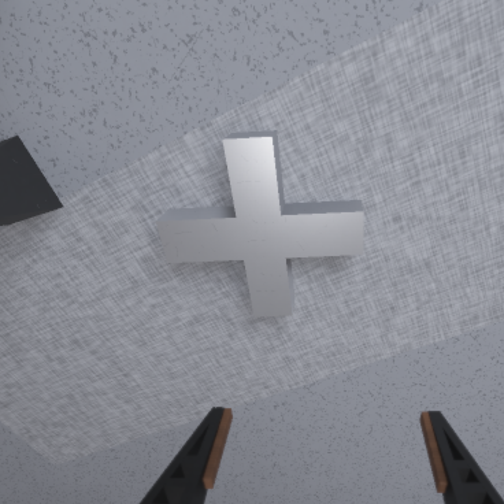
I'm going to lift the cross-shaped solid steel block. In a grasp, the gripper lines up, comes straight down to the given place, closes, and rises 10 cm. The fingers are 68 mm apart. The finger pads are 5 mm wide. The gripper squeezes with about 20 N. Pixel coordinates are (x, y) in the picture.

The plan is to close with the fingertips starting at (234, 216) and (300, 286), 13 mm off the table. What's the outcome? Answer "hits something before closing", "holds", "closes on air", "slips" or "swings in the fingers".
hits something before closing
